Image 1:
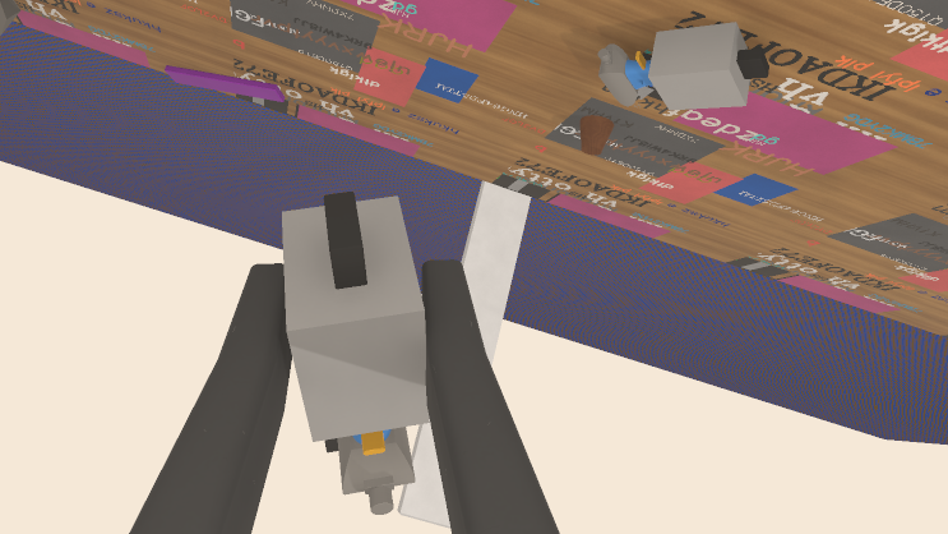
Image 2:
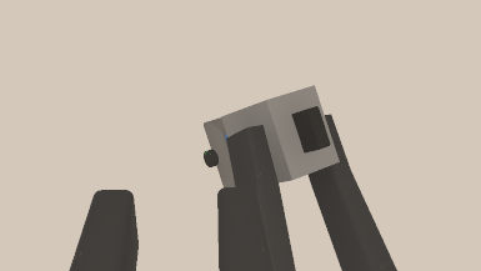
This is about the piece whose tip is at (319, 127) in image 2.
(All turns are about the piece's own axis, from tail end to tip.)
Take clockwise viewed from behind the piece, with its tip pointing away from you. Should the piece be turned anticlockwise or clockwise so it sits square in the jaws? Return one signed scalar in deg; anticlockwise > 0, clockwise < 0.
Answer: 7.6
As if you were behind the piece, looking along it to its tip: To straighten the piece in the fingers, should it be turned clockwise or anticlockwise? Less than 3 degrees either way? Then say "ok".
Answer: Anticlockwise
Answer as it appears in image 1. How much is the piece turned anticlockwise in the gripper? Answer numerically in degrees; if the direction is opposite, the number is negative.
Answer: 7.6
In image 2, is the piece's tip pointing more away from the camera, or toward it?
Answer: Toward
